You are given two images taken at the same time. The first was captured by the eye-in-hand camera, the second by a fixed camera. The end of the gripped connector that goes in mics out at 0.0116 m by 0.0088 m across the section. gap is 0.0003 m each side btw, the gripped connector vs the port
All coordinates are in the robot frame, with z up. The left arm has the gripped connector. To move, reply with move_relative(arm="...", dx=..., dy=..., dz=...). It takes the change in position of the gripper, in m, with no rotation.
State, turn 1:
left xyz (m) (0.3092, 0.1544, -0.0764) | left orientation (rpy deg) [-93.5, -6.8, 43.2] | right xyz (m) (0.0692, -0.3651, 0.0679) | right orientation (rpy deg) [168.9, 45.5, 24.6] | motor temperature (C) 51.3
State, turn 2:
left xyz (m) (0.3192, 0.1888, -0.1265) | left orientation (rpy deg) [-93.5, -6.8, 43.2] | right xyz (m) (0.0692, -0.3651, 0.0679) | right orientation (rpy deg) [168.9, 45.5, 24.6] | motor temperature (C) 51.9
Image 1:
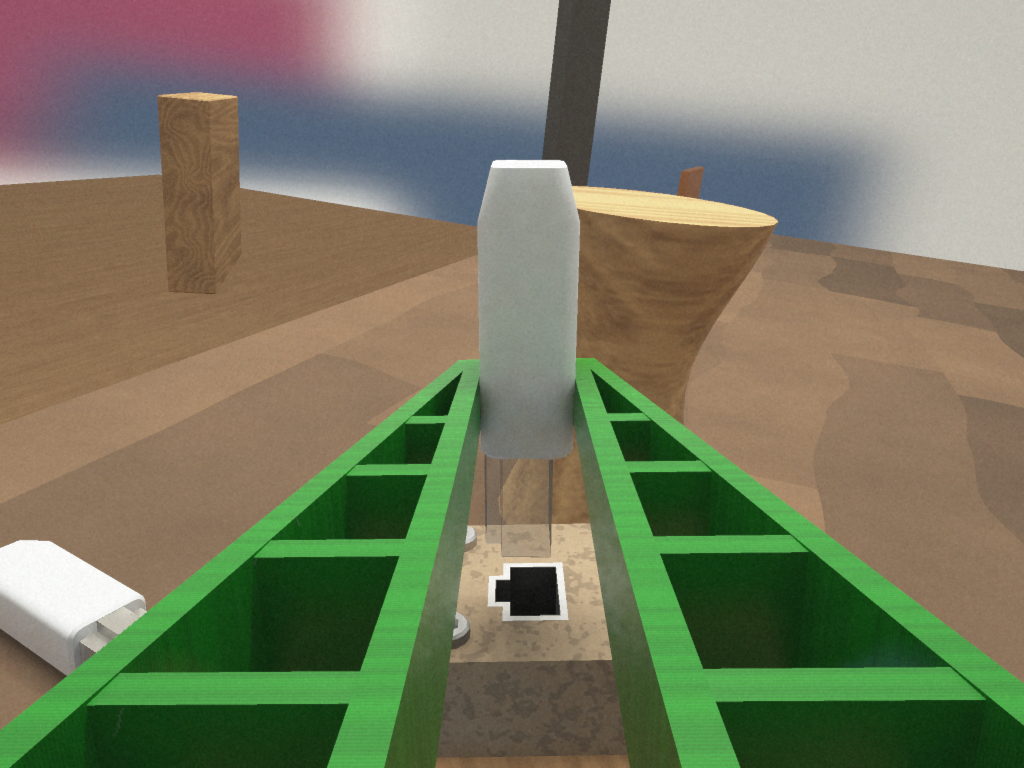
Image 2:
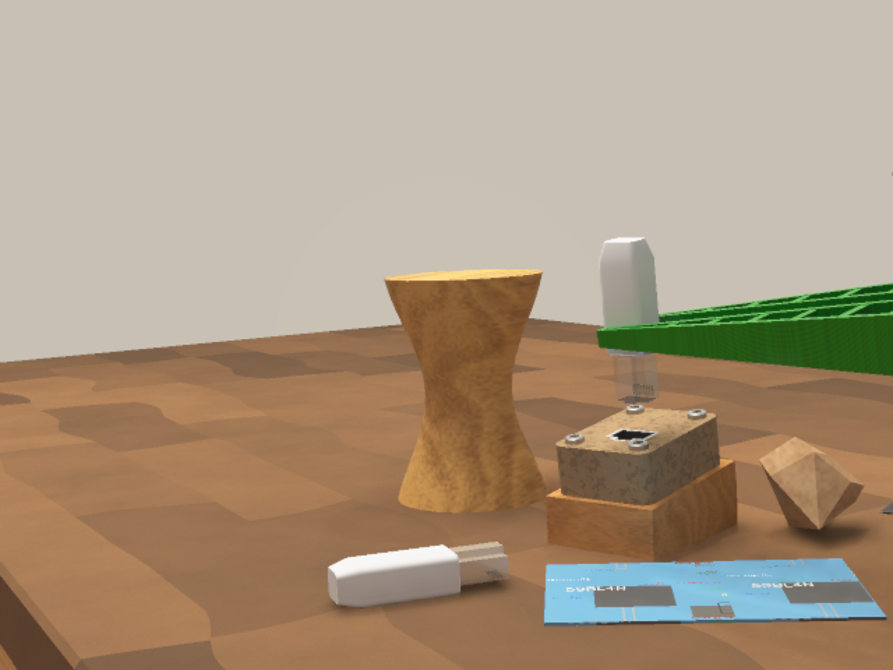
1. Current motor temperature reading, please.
51.9 C
